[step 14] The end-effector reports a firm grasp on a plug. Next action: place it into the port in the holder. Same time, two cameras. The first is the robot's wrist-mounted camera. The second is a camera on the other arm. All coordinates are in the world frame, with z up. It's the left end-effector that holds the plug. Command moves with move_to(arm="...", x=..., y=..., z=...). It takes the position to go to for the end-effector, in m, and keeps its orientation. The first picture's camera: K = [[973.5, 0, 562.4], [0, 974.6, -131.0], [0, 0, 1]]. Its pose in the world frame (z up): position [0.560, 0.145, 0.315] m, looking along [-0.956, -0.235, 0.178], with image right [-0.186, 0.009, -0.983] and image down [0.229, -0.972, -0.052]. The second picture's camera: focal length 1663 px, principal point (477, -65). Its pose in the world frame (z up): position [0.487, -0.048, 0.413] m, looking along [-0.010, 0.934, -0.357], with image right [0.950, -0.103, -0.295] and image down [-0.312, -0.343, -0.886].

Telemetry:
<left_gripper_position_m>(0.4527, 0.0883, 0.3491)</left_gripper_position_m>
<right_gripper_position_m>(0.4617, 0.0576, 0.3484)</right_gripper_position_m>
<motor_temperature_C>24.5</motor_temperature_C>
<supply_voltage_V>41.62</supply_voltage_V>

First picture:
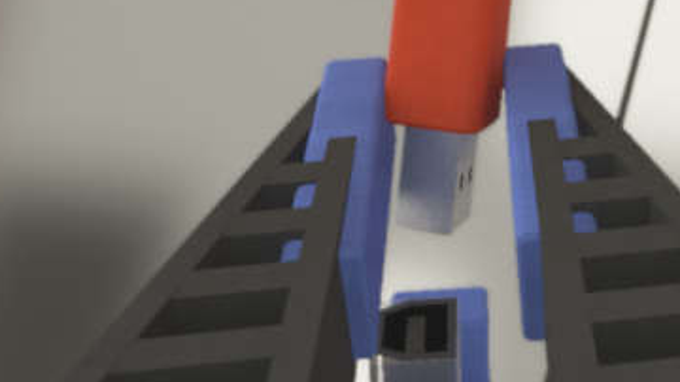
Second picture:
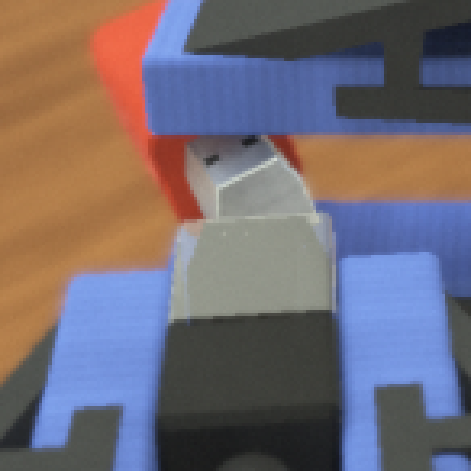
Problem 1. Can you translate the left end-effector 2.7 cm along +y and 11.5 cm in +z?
move_to(arm="left", x=0.4527, y=0.1153, z=0.4641)
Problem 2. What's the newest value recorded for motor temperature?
24.5 C
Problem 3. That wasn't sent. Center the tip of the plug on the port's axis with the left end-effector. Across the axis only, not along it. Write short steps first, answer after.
Now at (0.4527, 0.0883, 0.3491)
Move by (0.0007, 0.0000, 0.0022)
x: 0.4527 + 0.0007 = 0.4534
y: 0.0883 + 0.0000 = 0.0883
z: 0.3491 + 0.0022 = 0.3513
Answer: move_to(arm="left", x=0.4534, y=0.0883, z=0.3513)
